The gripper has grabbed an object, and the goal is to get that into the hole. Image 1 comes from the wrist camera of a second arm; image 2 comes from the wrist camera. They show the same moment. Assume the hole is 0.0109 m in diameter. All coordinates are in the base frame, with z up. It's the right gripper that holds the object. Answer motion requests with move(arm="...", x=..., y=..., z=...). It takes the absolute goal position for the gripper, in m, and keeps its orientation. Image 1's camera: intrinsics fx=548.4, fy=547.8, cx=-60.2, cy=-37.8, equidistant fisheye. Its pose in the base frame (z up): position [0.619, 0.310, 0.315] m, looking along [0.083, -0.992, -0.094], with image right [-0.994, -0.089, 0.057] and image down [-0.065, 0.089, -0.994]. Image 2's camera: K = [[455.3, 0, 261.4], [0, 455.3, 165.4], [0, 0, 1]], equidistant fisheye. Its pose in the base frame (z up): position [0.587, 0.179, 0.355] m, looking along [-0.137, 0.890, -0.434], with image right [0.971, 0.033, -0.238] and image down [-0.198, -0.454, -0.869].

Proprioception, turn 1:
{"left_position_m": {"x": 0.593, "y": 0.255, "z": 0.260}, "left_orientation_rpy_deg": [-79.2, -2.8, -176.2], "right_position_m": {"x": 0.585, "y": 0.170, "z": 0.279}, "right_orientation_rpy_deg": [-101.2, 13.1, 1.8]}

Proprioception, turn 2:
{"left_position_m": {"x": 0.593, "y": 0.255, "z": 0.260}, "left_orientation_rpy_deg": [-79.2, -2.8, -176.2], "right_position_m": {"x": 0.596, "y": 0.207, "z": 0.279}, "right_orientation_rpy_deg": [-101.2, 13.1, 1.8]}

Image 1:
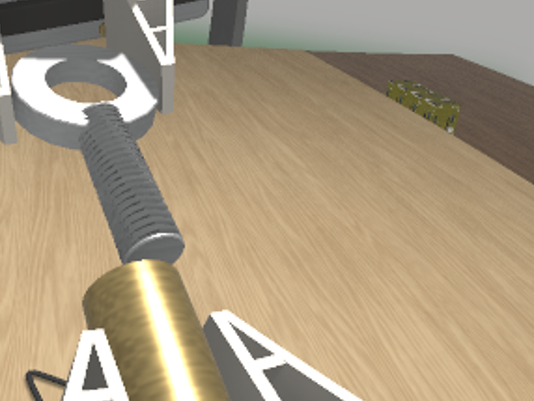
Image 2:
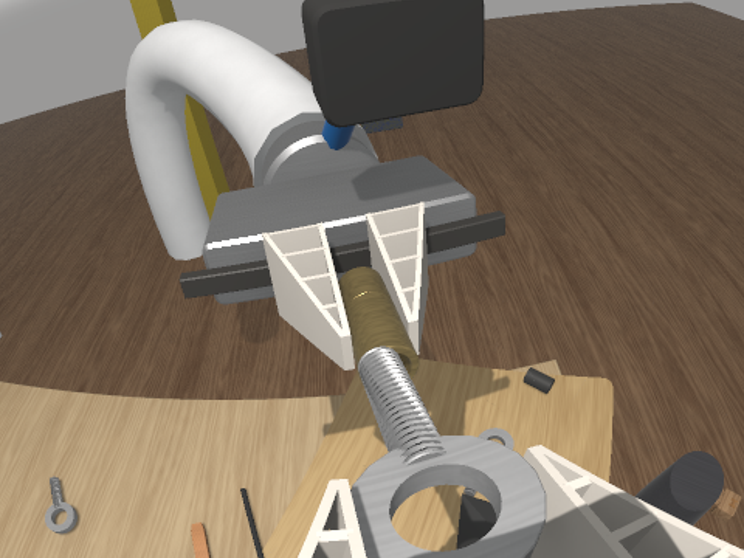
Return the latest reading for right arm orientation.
[-101.2, 13.1, 1.8]
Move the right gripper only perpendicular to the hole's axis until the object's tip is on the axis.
move(arm="right", x=0.599, y=0.206, z=0.274)
